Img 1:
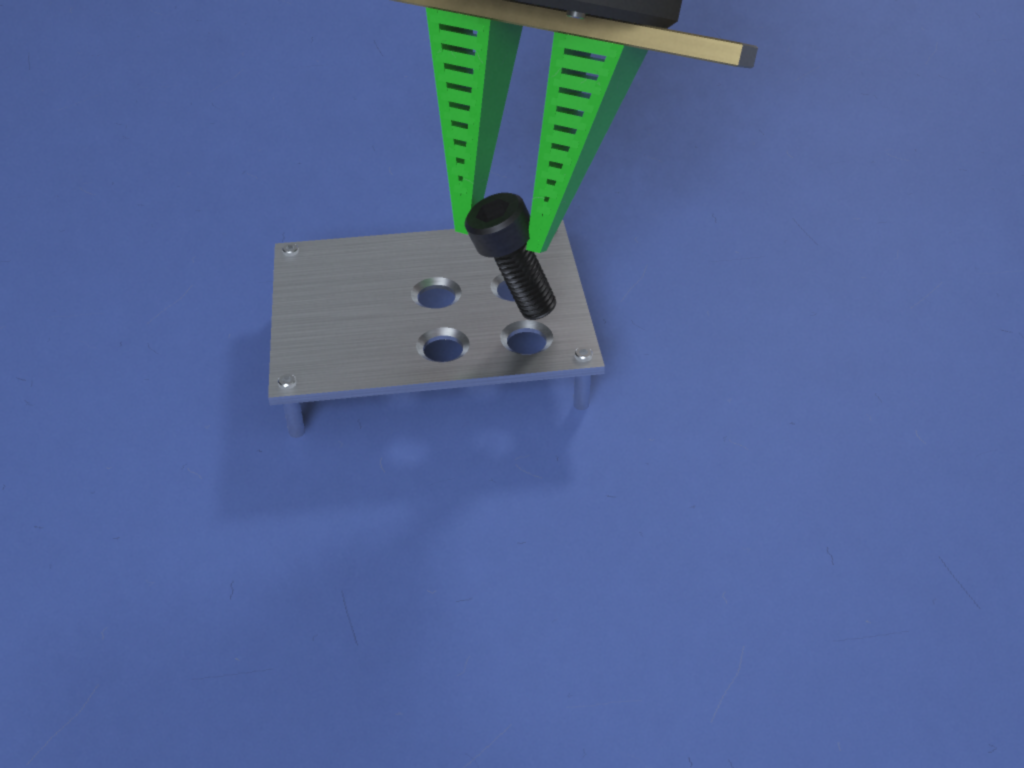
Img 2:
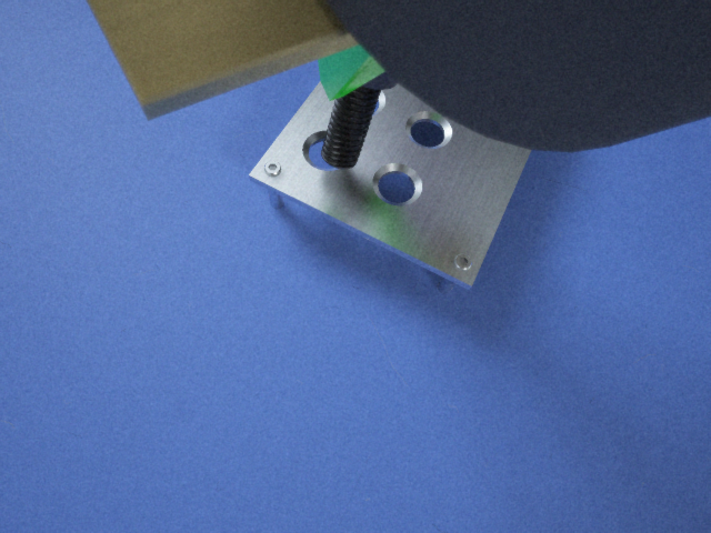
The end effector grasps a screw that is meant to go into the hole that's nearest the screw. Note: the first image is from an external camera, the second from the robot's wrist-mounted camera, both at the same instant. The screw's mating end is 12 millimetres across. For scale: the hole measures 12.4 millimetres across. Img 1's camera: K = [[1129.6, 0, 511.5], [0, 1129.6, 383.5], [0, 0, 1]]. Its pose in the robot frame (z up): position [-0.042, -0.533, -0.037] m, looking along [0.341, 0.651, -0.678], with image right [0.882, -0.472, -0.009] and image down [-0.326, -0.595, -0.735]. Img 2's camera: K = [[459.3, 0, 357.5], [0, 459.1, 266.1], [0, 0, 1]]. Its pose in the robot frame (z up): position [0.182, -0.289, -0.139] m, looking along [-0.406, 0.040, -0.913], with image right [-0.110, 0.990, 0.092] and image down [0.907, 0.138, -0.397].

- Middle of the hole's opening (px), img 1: [526, 337]
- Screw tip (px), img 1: [539, 307]
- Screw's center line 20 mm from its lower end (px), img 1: [516, 259]
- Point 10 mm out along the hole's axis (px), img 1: [526, 311]
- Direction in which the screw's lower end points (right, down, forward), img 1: [0.36, 0.68, 0.64]
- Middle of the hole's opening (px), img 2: [327, 150]
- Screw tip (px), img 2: [338, 158]
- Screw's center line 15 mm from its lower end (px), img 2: [351, 116]
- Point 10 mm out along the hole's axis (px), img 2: [328, 130]
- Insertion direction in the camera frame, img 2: [-0.09, 0.40, 0.91]
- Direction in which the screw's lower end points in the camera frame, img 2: [-0.27, 0.64, 0.72]
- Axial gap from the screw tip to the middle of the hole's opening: 5.9 mm
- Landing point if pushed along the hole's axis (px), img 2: [337, 169]
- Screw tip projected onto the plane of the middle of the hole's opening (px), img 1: [539, 322]

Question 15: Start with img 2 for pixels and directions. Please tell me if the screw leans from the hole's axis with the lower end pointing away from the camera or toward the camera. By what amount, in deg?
18° toward

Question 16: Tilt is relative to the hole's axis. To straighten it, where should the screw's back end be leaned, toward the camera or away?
It should be leaned toward the camera.

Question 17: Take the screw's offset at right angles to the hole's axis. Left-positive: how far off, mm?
-3.9 mm

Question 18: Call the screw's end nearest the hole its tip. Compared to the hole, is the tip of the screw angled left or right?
Left.

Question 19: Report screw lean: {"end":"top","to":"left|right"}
{"end":"top","to":"right"}

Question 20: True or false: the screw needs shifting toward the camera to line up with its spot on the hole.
False

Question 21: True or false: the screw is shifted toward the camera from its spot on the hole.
True
